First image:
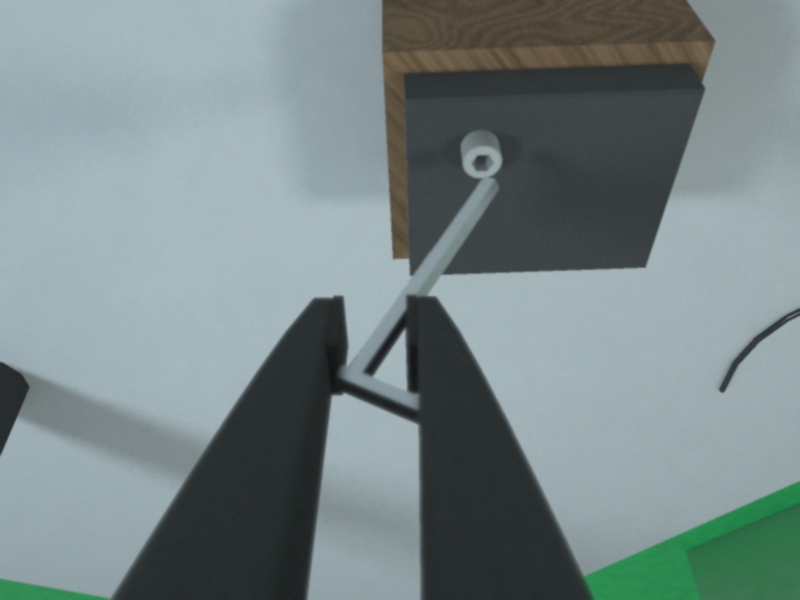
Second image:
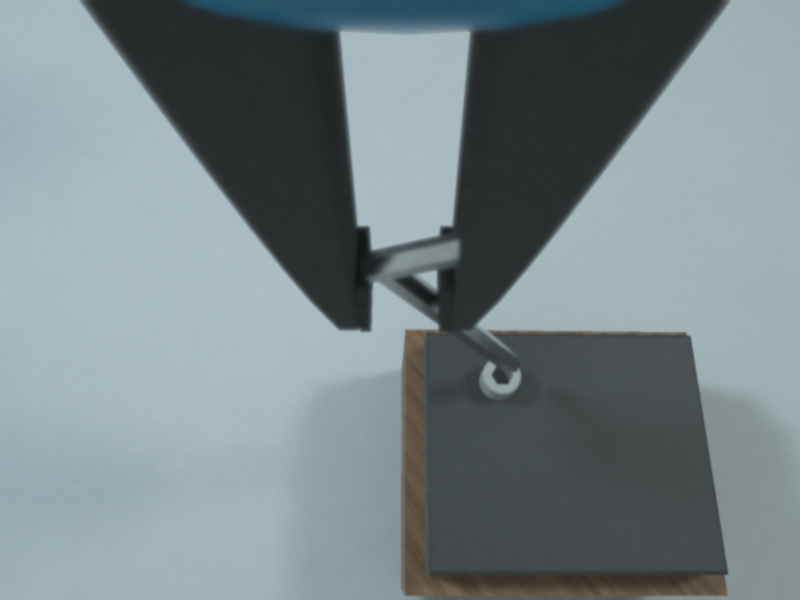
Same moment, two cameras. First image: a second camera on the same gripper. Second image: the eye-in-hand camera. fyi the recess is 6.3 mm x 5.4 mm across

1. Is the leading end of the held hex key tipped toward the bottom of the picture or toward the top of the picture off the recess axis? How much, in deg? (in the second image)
down, 0.5 degrees
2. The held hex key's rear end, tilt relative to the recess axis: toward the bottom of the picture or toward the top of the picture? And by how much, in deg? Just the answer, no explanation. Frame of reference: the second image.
up, 0.5 degrees
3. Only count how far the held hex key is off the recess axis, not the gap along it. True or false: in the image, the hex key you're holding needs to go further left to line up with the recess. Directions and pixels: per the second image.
True
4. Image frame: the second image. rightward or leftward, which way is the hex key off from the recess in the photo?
rightward
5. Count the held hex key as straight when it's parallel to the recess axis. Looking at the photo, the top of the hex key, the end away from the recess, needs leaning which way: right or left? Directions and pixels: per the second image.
right
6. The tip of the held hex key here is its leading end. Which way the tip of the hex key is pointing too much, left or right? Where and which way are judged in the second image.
It points too much to the right.
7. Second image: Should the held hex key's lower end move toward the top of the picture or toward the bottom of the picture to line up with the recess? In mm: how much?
down, 0.4 mm
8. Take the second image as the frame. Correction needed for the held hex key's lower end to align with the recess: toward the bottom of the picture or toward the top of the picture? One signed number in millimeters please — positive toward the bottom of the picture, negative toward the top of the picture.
+0.4
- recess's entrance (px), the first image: (482, 163)
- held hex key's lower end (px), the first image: (489, 184)
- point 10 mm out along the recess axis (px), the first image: (486, 185)
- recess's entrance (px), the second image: (502, 375)
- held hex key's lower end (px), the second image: (511, 363)
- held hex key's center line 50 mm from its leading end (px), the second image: (432, 303)
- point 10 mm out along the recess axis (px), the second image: (508, 365)
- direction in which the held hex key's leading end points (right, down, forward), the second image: [0.45, 0.33, 0.83]
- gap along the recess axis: 10.1 mm
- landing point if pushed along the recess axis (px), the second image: (505, 373)
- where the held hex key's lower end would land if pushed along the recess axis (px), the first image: (485, 161)
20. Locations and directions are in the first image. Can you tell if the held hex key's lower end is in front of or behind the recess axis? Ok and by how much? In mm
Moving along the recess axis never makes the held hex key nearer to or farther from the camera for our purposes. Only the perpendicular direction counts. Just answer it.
in front, 0.3 mm
